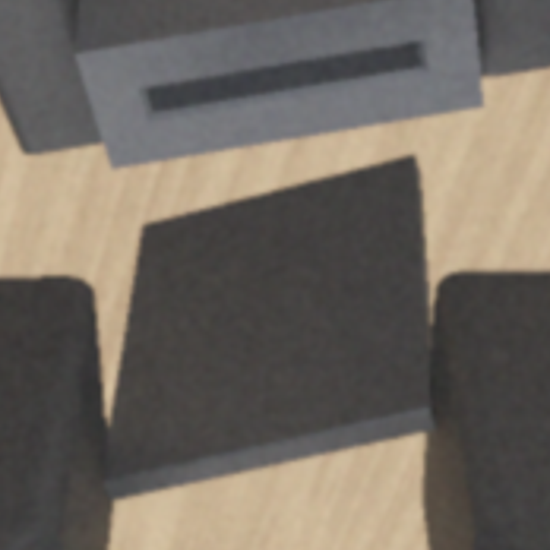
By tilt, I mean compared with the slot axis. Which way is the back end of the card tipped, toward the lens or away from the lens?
Toward the lens
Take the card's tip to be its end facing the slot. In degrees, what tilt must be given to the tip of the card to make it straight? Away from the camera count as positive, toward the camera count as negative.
-6°
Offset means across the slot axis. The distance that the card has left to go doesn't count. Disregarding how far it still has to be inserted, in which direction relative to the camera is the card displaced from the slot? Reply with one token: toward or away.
away
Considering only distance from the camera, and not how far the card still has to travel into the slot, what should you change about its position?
Move it closer to the camera
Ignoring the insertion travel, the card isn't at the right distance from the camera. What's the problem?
It's too far from the camera.
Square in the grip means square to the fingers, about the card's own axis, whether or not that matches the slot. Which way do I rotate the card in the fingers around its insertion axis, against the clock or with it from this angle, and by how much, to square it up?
With the clock, 18°
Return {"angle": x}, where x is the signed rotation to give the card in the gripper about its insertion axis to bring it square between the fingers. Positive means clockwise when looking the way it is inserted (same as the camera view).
{"angle": 18}
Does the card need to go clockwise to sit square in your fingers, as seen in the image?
Yes
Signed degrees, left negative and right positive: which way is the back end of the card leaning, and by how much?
-4°
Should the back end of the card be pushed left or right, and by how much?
Right, 4°
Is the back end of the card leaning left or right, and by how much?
Left, 4°
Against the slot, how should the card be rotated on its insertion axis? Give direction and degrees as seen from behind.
Clockwise 8°
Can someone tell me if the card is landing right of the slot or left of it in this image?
It's landing left of it.
